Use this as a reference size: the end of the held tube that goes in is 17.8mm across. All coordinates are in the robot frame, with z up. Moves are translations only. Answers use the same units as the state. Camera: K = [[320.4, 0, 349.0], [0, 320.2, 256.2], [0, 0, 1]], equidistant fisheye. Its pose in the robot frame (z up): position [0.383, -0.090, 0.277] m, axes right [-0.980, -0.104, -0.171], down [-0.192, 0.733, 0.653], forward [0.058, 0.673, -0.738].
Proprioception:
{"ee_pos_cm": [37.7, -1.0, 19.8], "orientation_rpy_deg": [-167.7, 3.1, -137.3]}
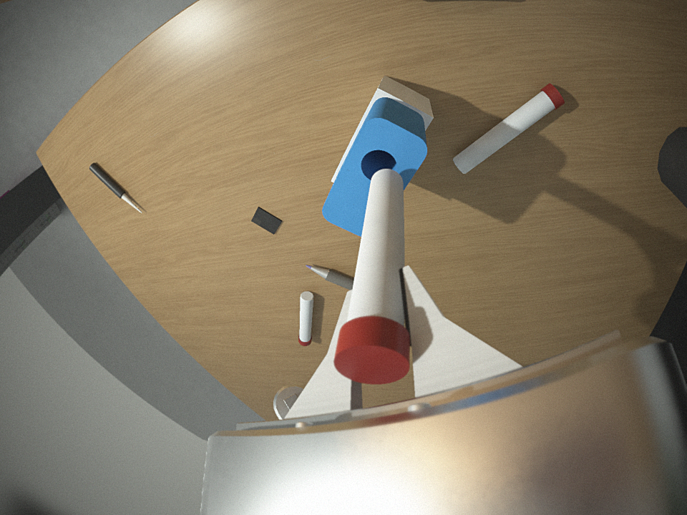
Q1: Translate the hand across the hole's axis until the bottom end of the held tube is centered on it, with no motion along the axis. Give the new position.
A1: [38.3, -1.4, 19.8]
